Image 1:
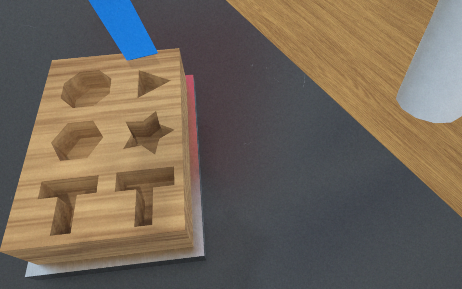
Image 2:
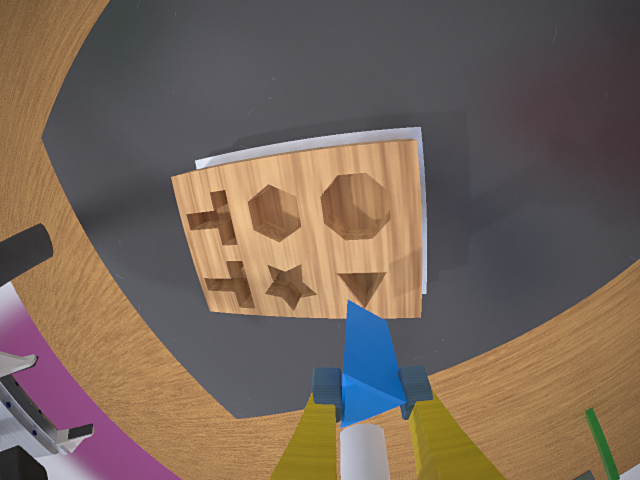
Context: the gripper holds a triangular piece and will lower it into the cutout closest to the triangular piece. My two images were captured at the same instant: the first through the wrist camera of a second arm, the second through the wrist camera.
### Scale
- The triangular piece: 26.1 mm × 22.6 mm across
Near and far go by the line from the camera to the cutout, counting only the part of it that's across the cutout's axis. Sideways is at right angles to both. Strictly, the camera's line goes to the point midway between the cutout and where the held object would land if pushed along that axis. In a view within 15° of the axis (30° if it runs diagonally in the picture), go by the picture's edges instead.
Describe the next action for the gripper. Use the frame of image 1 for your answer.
Swing the triangular piece's back end 10 deg right and 12 deg closer to the camera, pivoting on its tip. Twist it 35 deg counterclockwise, as seen from its back end. Move the triangular piece 4.7 mm left. Then slide it straight in.
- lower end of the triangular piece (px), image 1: (144,52)
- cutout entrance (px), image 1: (148,82)
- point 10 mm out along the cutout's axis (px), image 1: (145,73)
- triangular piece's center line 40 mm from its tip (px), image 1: (116,2)
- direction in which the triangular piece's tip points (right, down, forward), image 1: [0.26, 0.61, 0.75]
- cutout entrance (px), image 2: (362,285)
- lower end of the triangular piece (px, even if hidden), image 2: (360,319)
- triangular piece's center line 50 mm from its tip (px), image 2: (362,366)
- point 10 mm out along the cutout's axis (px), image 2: (361,293)
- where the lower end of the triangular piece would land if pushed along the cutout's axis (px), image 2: (365,291)
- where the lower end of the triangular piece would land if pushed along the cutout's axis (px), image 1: (154,80)
